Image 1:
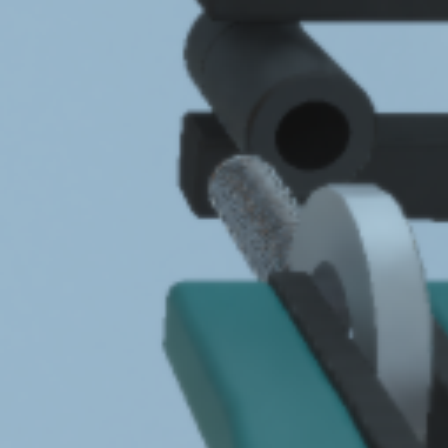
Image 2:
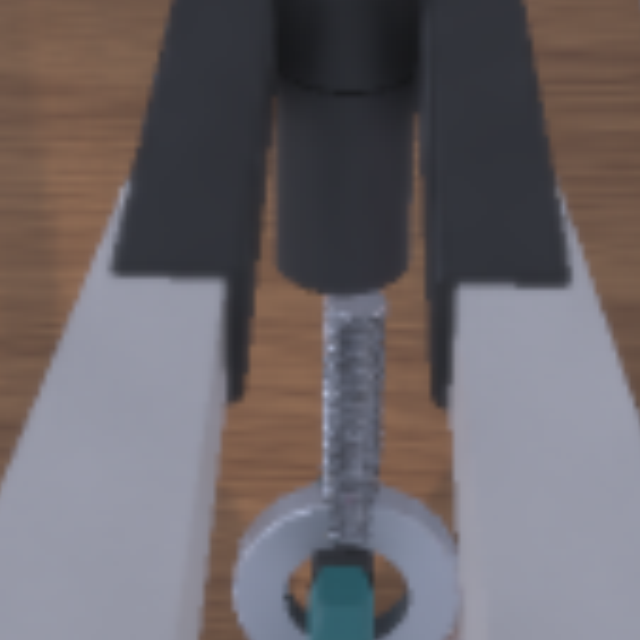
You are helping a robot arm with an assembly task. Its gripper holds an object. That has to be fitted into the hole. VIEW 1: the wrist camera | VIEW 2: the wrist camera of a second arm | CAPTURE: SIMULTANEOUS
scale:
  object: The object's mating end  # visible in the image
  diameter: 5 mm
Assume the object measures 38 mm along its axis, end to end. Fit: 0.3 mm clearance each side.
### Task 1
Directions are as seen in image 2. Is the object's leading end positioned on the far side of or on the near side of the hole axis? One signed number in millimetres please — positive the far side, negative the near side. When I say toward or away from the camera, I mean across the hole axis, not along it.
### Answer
6.9
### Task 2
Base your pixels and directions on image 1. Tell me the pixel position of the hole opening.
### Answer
[312, 135]
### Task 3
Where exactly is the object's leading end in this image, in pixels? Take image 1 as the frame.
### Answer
[242, 185]
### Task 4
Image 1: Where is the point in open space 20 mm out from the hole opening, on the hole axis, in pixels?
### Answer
[392, 233]
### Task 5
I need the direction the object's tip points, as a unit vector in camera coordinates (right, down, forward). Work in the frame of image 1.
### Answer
[0.03, -0.34, 0.94]
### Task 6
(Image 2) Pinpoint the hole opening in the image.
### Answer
[341, 262]
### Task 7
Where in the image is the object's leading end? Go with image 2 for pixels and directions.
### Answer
[356, 300]
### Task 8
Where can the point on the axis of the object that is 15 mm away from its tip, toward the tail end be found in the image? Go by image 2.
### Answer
[351, 457]
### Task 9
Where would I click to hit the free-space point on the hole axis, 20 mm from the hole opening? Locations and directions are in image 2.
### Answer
[335, 484]
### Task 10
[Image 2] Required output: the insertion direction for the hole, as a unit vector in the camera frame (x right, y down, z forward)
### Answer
[0.03, -0.93, -0.36]
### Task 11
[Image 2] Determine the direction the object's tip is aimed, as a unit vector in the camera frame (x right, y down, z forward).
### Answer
[0.03, -0.93, -0.36]
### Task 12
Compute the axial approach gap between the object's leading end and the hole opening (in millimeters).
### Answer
7.7
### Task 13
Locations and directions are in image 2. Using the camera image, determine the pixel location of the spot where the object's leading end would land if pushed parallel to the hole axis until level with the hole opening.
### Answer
[358, 215]
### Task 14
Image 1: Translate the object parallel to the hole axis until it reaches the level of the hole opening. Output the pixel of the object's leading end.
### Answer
[219, 150]
